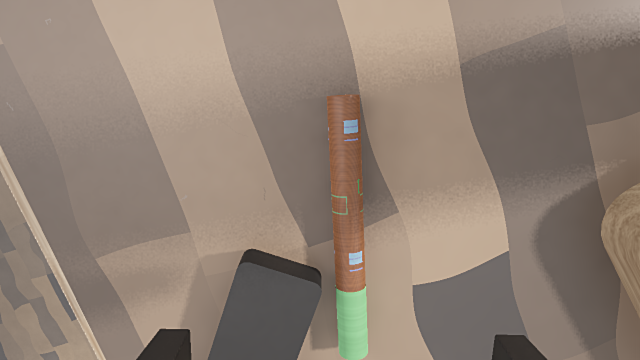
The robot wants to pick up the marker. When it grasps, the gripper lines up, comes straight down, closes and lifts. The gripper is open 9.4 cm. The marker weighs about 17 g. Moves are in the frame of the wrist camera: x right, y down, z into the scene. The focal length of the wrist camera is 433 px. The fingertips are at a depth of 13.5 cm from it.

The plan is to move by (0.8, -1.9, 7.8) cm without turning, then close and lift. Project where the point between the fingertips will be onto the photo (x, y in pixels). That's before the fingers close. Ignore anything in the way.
(351, 248)

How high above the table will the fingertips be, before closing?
2.1 cm

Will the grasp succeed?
No.

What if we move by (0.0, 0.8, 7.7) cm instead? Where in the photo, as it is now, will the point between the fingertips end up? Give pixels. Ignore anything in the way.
(334, 304)

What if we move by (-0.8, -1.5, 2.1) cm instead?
(317, 286)

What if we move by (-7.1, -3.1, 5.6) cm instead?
(173, 231)

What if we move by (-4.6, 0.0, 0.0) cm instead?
(193, 350)

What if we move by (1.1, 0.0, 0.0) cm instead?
(379, 350)

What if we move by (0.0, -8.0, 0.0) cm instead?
(342, 93)
